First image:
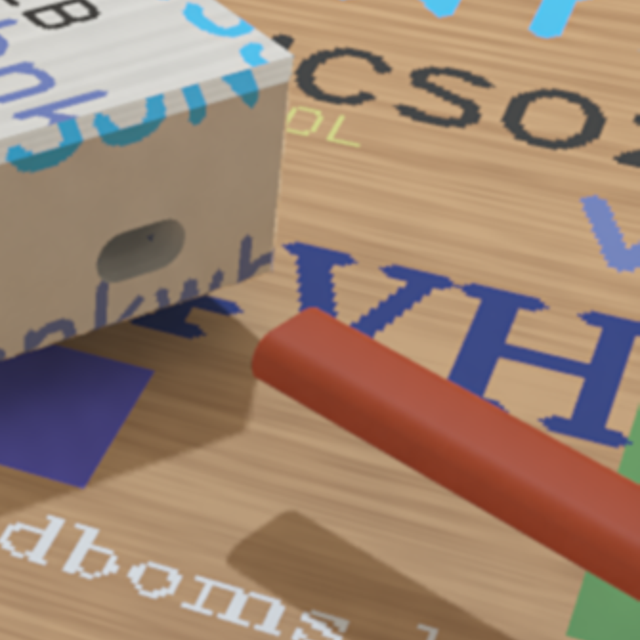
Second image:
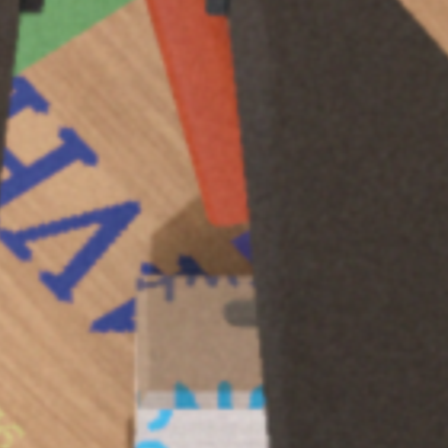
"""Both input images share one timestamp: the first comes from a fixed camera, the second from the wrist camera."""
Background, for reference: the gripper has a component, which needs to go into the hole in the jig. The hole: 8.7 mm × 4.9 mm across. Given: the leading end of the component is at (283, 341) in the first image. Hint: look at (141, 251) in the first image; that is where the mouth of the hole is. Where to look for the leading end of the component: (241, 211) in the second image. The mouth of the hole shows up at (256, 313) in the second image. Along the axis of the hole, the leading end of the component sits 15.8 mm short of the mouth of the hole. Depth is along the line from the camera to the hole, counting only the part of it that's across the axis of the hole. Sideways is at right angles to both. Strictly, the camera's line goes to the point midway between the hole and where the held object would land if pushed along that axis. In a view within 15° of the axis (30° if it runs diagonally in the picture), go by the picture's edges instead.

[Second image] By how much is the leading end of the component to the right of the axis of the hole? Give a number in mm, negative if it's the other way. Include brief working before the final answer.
Tip at (241, 211), hole at (256, 313)
Gap along the axis ≈ 15.8 mm
Pushed straight in, it lands at (236, 313)
Its miss has a component of 19.9 px to the left
Scale that way ≈ 8.11 px/mm
Offset = 19.9 / 8.11 = 2.5 mm
Answer: -2.5
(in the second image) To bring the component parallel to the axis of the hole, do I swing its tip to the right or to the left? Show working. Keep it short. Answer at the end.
Tip at (241, 211)
20 mm back along its center line: (203, 74)
If it were straight, that would be at (248, 71)
The difference has a component of 44.6 px to the left
At about 8.77 px/mm, that's 44.6 / 8.77 = 5.1 mm
Its rear end leans asin(5.1 / 20) = 15° that way, so its tip points to the right
Answer: Left
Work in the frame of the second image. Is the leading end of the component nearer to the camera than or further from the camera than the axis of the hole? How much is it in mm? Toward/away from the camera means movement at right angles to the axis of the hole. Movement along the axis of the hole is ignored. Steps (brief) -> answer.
The second image: tip at (241, 211), hole at (256, 313)
The first image: tip at (283, 341), hole at (141, 251)
Let g be the gap along the axis, d the offset away from the second image's camera, and s the offset to the right in the second image
s ≈ -2.5 mm
In the second image it looks 11.2 mm out along the axis: 0.73 g + 0.69 d + 0.01 s = 11.2
In the first image it looks -2.0 mm across the axis (down is positive): 0.74 d + 0.67 s = -2.0
Solving: g = 15.8 mm, d = -0.4 mm
Answer: Nearer, 0.4 mm
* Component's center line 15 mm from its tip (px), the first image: (446, 433)
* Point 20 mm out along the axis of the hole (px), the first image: (289, 380)
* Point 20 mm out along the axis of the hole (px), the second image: (263, 182)
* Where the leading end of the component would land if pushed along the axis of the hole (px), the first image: (166, 241)
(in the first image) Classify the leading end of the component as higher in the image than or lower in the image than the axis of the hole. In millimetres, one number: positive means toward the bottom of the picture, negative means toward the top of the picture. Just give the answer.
-2.0
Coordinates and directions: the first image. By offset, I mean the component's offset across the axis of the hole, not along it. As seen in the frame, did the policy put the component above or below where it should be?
Above
